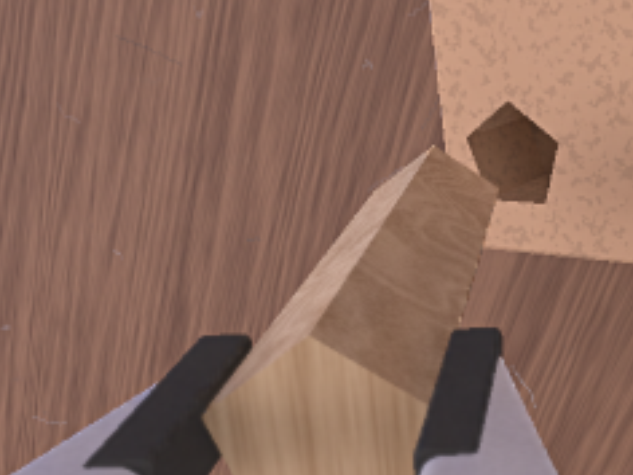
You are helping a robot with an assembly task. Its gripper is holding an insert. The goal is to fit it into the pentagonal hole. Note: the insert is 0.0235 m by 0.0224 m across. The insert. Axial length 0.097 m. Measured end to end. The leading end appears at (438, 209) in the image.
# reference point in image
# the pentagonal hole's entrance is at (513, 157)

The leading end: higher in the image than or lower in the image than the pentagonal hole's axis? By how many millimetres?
3.8 mm lower
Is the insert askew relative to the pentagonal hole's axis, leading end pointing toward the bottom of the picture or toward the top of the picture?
Up
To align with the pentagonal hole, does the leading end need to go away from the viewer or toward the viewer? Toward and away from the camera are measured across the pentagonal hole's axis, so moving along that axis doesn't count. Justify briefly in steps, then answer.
Leading end at (438, 209), pentagonal hole at (513, 157)
Gap along the axis ≈ 33.5 mm
Pushed straight in, it lands at (528, 169)
Its miss has a component of 9.6 px toward the viewer
Scale that way ≈ 3.74 px/mm
Offset = 9.6 / 3.74 = 2.6 mm
So: Away
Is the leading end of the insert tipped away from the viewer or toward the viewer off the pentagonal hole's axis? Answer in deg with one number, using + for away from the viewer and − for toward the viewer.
27
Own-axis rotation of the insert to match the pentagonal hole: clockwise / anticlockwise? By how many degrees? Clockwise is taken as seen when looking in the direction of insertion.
2 deg anticlockwise
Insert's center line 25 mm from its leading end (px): (420, 246)
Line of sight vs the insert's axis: 17 deg
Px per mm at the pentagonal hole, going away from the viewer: 3.7
